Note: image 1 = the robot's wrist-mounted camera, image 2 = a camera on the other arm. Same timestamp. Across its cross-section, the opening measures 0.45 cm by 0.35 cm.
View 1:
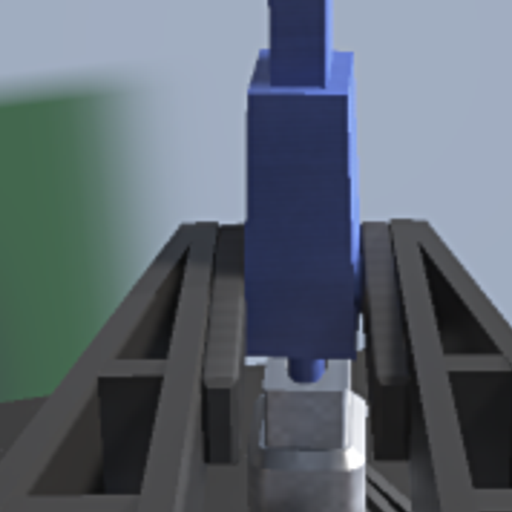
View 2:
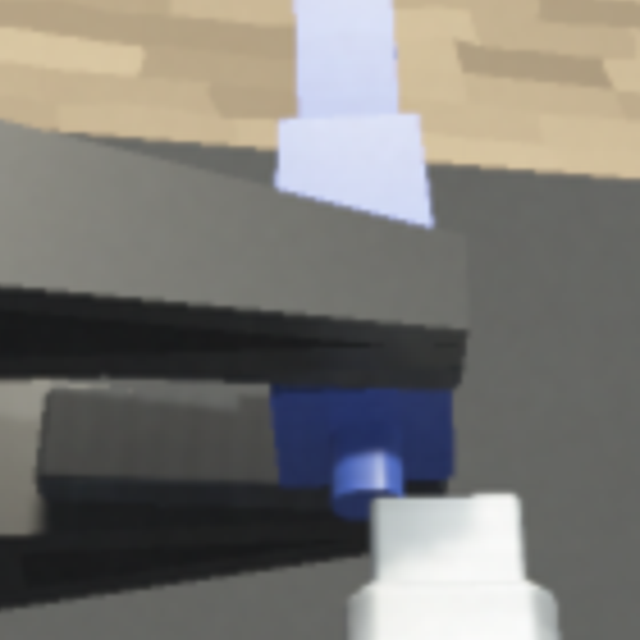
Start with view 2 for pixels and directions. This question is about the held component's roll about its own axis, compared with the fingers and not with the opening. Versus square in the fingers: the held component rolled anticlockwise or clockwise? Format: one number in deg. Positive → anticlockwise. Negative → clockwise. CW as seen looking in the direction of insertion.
-5.1
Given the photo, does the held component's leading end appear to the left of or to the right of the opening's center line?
left
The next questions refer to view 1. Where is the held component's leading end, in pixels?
(305, 370)
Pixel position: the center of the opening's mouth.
(307, 363)
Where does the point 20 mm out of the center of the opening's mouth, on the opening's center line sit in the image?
(304, 146)
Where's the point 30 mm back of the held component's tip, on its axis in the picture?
(301, 23)
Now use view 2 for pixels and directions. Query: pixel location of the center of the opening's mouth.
(444, 534)
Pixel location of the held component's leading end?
(367, 504)
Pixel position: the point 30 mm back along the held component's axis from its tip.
(349, 115)
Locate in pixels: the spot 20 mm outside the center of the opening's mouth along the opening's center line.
(432, 259)
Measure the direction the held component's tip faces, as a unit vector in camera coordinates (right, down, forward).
[0.06, 0.80, -0.60]
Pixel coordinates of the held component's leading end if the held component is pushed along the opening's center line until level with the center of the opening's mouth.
(368, 534)
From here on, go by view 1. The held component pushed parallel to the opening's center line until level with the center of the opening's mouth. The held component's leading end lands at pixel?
(306, 391)
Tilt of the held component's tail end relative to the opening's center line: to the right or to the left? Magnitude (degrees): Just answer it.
0.0°
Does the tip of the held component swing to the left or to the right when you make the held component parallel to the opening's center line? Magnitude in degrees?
0.0°
